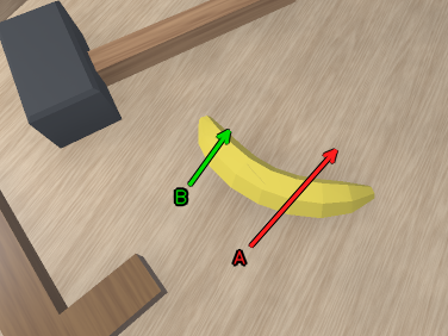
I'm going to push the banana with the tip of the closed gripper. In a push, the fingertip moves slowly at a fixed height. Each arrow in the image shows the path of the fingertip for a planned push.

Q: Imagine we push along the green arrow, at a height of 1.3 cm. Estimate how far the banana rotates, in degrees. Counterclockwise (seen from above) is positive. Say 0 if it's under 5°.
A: -27
